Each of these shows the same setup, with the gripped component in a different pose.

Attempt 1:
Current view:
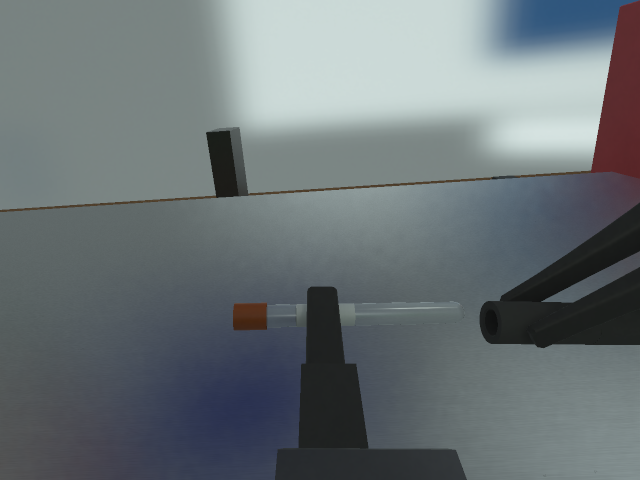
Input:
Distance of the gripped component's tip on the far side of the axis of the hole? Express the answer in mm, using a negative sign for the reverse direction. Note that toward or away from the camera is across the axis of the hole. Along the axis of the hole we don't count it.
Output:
-3

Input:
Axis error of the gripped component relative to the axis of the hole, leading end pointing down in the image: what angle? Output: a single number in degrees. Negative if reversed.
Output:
-2

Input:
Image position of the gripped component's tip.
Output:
(463, 312)

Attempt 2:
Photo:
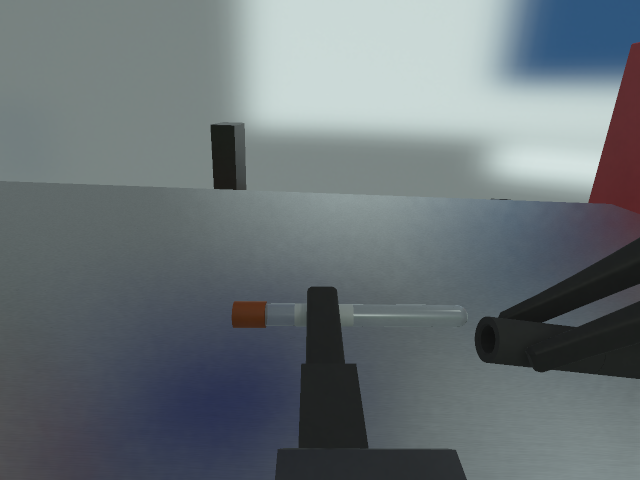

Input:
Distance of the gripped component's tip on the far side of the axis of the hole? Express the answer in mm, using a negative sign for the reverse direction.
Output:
4

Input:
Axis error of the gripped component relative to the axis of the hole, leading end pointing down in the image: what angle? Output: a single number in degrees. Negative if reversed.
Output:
-6

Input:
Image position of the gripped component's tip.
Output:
(466, 316)

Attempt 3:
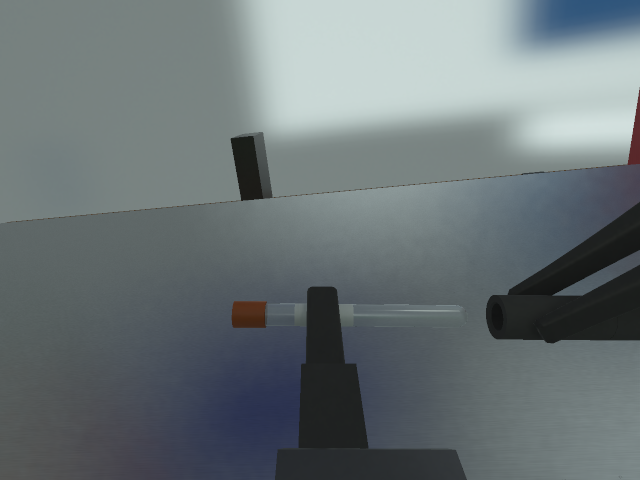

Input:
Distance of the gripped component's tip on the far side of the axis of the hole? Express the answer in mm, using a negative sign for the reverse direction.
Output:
0

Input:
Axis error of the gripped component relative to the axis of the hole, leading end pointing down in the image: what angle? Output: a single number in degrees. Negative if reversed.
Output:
0

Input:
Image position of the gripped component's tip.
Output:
(466, 316)

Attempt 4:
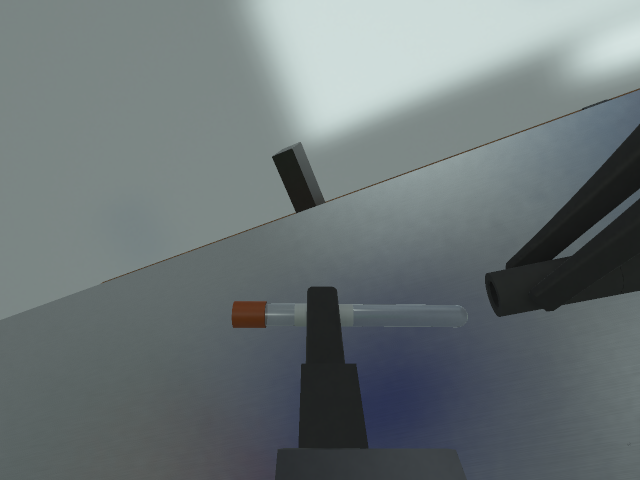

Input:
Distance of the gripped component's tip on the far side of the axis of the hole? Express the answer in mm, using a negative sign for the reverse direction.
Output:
1

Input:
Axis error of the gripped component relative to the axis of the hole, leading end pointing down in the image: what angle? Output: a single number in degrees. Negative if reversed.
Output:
11

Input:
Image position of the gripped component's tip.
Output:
(466, 316)

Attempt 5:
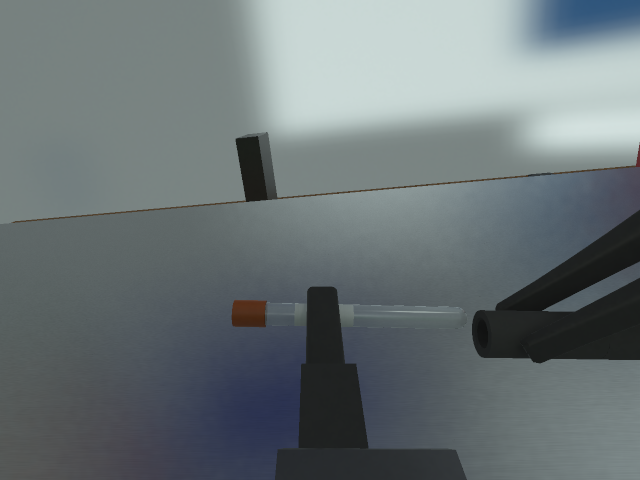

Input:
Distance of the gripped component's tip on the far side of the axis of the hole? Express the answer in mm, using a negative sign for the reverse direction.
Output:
7

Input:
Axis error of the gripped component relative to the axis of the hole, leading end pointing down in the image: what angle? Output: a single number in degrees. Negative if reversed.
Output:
0

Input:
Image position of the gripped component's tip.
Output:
(466, 318)

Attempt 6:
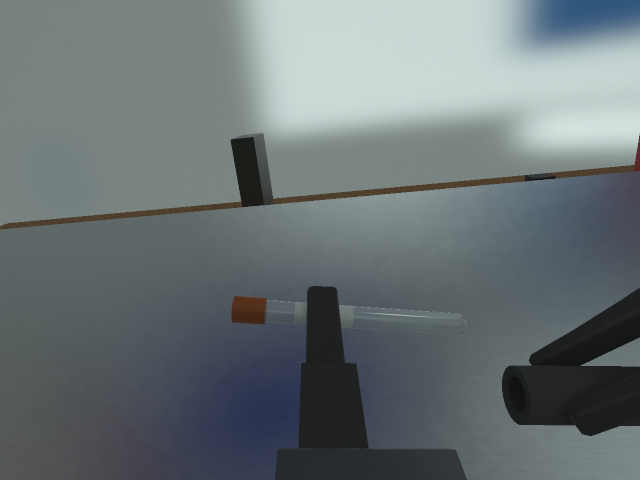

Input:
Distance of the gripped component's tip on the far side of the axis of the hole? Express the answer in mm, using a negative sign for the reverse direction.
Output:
26

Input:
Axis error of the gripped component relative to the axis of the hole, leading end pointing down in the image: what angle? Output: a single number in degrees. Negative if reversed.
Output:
3

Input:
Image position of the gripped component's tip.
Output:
(465, 324)

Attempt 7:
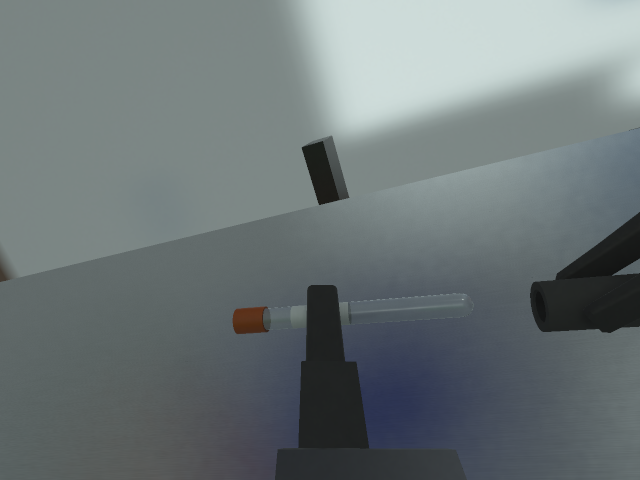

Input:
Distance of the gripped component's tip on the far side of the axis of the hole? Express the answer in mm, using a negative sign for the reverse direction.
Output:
2

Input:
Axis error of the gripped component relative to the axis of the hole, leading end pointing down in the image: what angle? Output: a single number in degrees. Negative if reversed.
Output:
0

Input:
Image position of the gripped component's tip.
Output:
(472, 304)

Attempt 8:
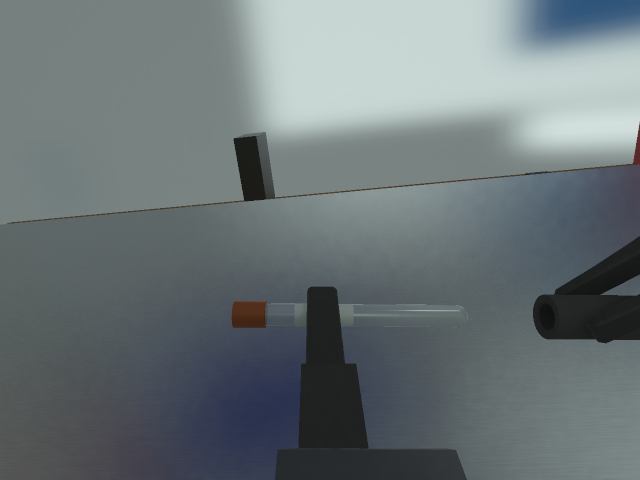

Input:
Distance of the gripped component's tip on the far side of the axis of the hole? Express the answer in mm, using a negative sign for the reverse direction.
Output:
0

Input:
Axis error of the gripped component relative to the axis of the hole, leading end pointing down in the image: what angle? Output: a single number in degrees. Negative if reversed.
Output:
0

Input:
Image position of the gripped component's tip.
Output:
(466, 316)
